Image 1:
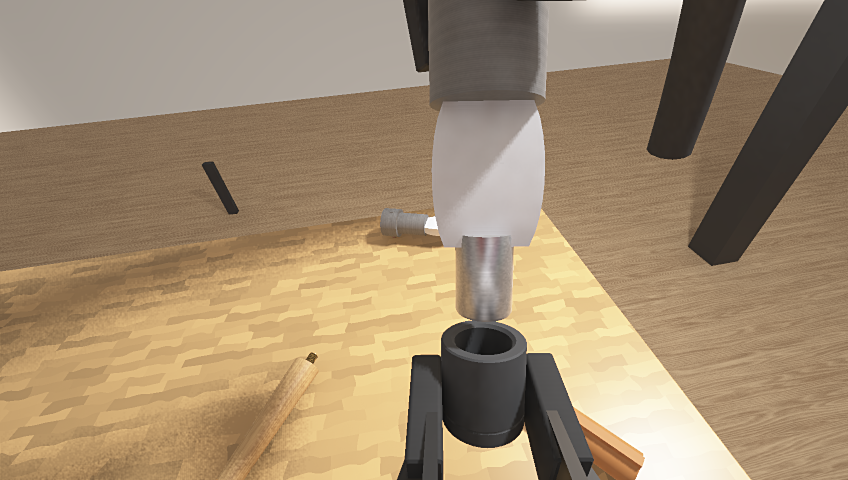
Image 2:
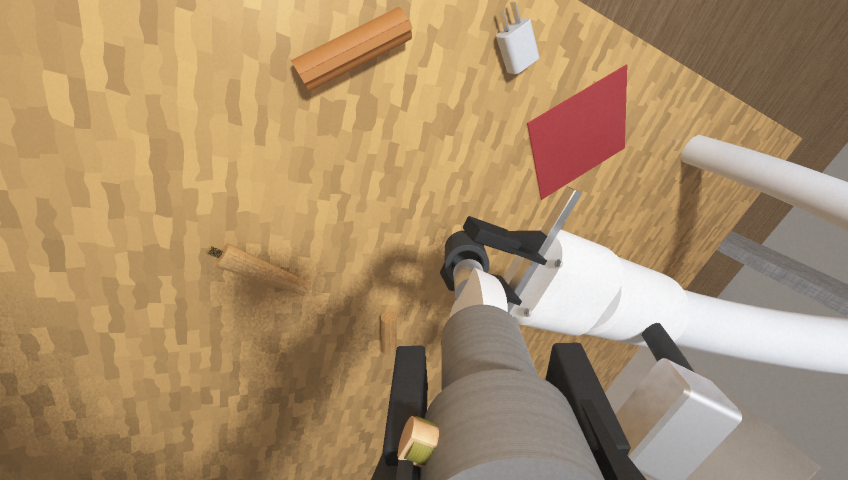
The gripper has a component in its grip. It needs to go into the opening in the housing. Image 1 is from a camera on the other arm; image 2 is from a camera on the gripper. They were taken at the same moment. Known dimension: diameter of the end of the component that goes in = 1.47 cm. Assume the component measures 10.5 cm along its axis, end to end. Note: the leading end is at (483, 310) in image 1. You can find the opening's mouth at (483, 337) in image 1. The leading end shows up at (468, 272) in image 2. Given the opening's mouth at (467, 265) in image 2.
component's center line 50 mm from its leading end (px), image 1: (485, 110)
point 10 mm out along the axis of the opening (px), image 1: (483, 302)
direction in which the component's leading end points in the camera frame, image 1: [0.01, 0.98, 0.18]
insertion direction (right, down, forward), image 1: [0.01, 0.98, 0.18]
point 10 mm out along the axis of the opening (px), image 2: (468, 274)
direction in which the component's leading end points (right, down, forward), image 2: [0.02, -0.32, 0.95]
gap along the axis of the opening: 7.8 mm
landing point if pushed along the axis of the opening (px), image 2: (467, 265)
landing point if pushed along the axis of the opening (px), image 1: (483, 337)
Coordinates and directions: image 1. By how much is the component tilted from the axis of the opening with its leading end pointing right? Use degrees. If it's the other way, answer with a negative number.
0
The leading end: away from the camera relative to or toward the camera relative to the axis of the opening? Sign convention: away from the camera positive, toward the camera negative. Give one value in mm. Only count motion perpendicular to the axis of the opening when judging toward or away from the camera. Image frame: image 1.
+0.1
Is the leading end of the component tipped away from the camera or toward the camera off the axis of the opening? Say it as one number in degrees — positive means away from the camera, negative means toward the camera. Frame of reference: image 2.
0
